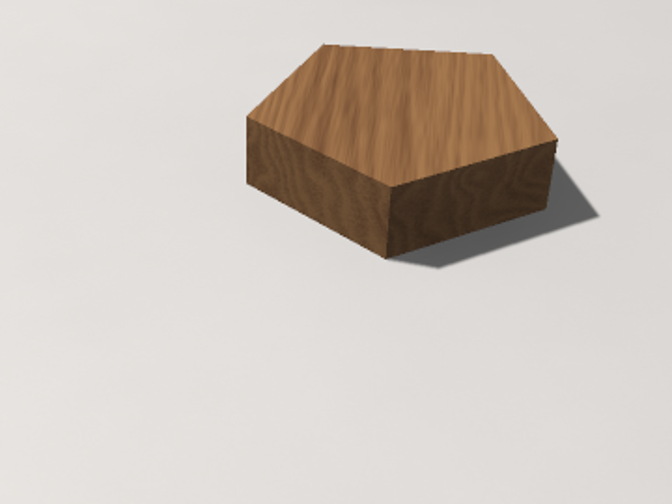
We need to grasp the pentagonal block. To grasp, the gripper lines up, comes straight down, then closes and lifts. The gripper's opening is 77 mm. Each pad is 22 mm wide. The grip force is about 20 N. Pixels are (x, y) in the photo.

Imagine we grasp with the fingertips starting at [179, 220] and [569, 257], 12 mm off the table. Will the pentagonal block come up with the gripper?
No.
